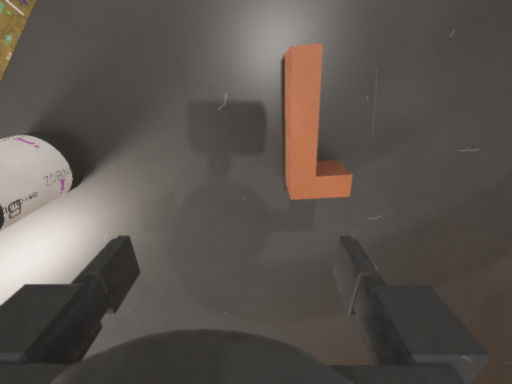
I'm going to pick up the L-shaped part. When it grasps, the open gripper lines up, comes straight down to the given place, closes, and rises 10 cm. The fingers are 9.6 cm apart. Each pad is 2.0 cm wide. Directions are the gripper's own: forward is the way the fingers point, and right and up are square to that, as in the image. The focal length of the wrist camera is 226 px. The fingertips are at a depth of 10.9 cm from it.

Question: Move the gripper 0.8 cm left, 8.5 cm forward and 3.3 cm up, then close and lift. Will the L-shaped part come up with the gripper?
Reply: No.
